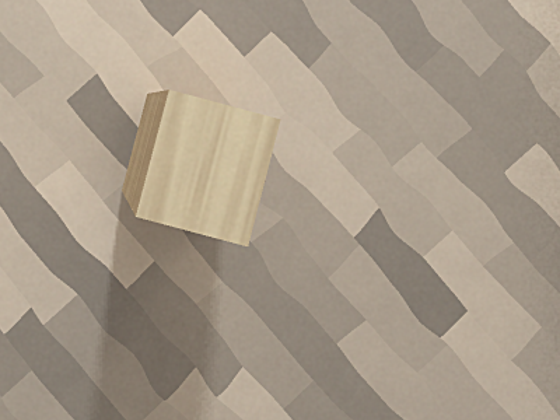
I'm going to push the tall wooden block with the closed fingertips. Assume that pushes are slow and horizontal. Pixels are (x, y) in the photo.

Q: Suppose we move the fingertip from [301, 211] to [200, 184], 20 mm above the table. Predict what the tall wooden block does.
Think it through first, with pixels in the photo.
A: In the photo, it goes mostly left.
The center of mass is at [190, 159]. Projected to the push's height, it's at [185, 157].
The push's line passes below the center of mass.
Pushing left, below the center of mass, turns it clockwise.
Answer: It slides, and turns clockwise by about 15° (seen from above).
